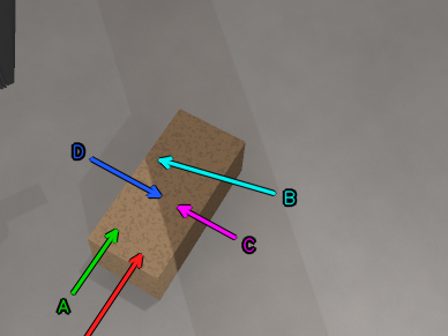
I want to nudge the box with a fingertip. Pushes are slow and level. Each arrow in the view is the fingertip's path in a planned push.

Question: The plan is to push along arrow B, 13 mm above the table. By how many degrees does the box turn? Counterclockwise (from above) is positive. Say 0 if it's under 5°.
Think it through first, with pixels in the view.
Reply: The push goes from (273, 193) to (160, 160).
In the view, it goes mostly left.
The center of mass is at (170, 202).
The push's line passes above the center of mass.
Pushing left, above the center of mass, turns it counterclockwise.
Answer: 50
